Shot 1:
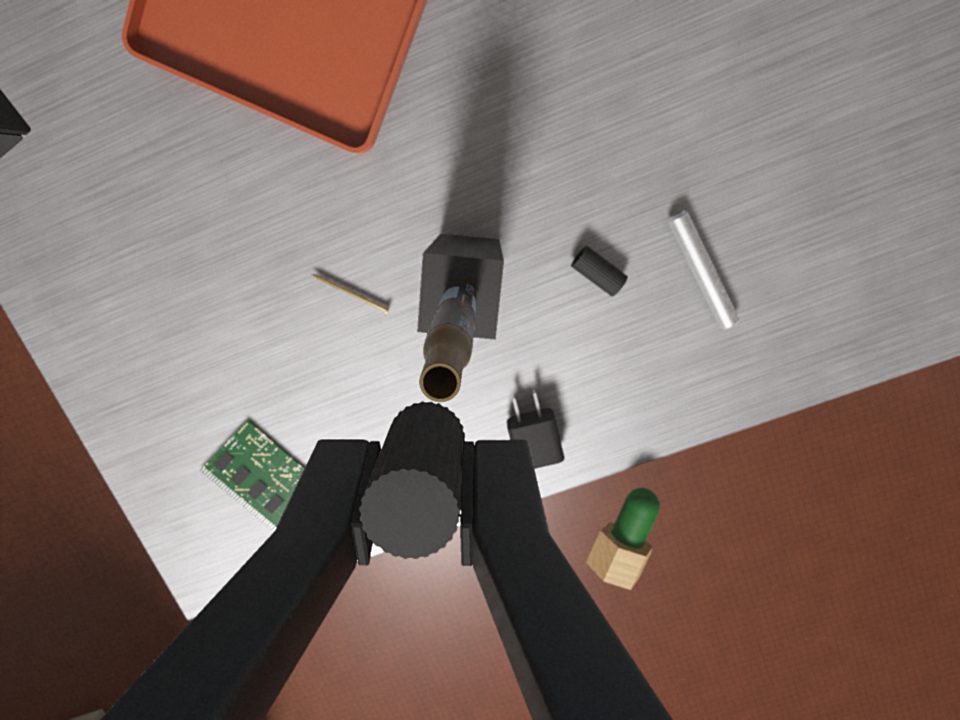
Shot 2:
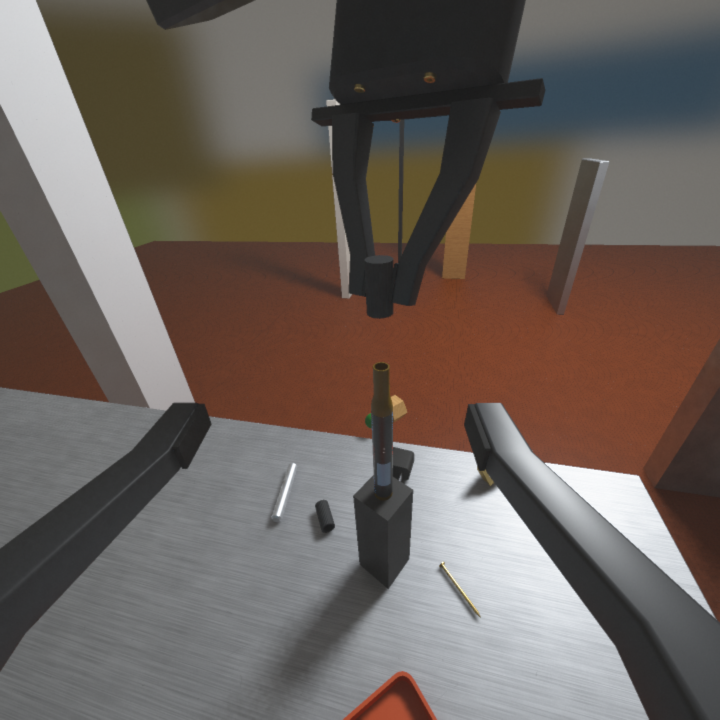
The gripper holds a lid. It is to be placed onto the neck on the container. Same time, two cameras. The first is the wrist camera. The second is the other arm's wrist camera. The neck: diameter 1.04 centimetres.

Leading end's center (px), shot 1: (427, 437)
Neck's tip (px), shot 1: (440, 382)
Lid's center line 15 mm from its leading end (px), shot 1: (419, 471)
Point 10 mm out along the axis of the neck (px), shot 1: (437, 395)
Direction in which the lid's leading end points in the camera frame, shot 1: [0.02, -0.27, 0.96]
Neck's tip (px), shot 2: (381, 366)
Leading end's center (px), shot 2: (380, 313)
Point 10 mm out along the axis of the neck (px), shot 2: (380, 352)
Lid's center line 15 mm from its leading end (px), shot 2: (379, 287)
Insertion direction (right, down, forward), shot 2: [0.05, 0.84, 0.54]
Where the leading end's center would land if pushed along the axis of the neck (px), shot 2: (380, 366)
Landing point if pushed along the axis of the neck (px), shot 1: (440, 381)
